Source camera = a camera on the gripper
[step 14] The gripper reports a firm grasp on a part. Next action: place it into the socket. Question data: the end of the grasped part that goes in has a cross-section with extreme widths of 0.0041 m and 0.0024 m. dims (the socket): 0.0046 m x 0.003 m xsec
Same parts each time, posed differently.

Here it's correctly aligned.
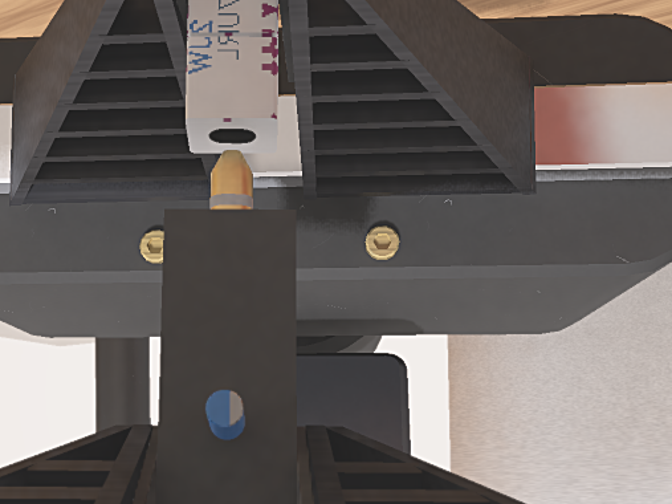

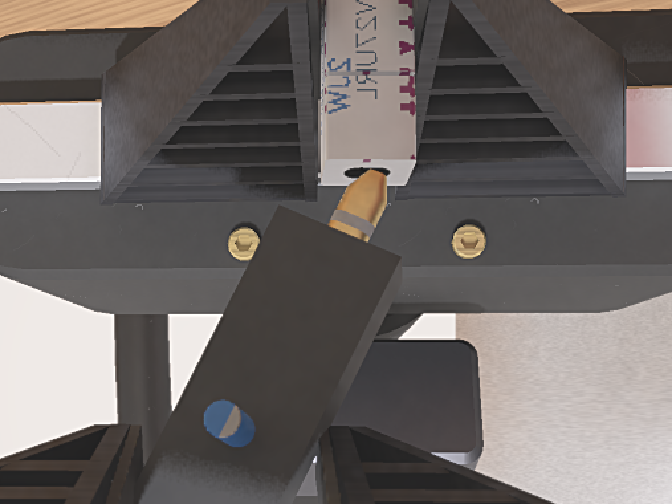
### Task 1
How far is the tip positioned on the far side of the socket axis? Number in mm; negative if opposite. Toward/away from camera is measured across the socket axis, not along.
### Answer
-6
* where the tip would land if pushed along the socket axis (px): [377, 150]

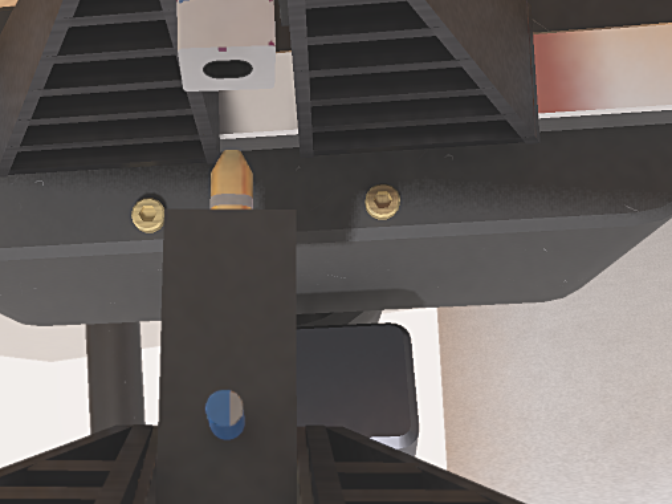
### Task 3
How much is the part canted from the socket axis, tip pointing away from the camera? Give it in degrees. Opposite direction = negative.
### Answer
-1
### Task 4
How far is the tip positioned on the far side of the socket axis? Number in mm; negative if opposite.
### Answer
6
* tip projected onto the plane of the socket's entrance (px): [230, 101]

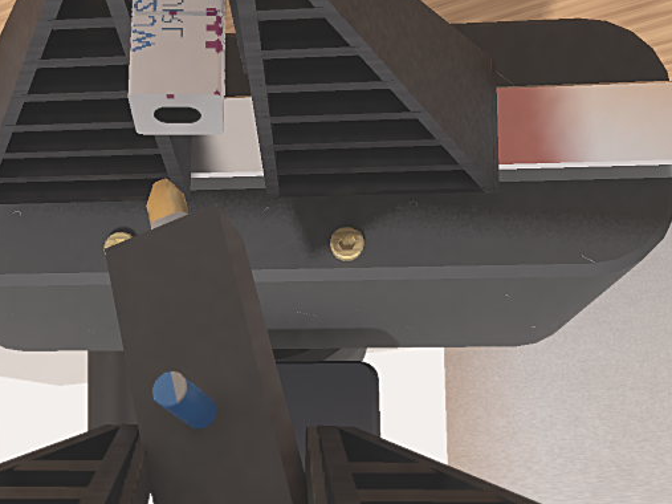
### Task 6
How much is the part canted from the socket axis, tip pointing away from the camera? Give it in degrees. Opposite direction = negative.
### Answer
10
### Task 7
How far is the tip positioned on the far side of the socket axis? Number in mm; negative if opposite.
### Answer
7
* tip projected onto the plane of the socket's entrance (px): [162, 150]

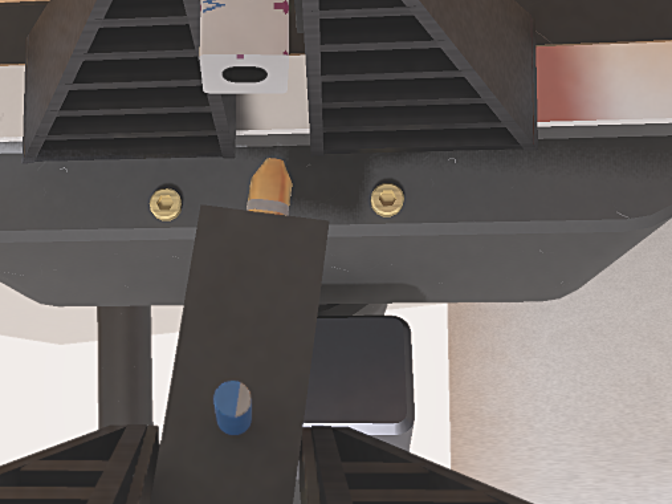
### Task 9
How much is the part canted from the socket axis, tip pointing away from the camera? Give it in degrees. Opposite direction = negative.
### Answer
3
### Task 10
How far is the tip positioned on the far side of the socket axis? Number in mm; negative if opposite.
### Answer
0
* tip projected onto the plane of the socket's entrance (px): [274, 76]

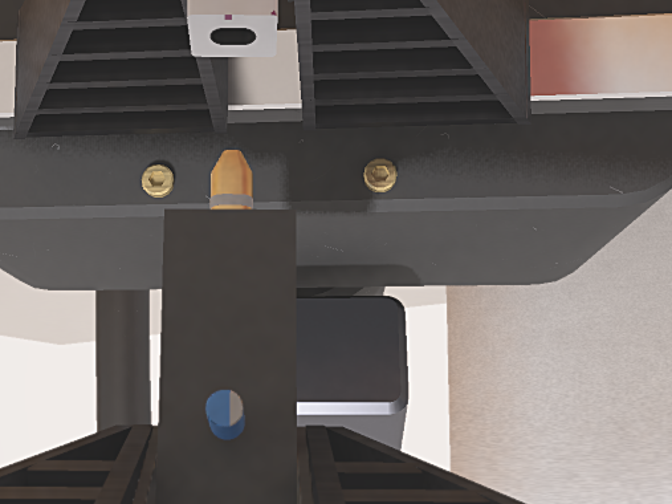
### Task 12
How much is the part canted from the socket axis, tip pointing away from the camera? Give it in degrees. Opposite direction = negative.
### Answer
0
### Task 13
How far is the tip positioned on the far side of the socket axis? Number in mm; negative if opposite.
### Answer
0
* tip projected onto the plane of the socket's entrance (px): [233, 36]

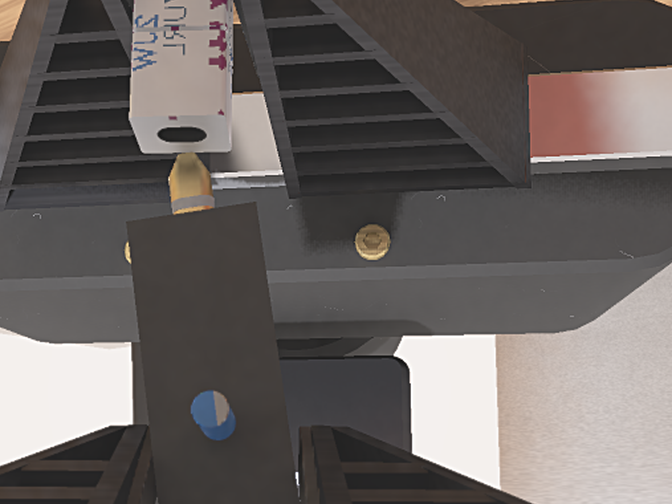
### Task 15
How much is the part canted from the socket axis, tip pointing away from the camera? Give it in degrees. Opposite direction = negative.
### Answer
1
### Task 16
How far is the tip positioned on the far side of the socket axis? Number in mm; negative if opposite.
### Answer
4
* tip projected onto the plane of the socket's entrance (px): [186, 152]
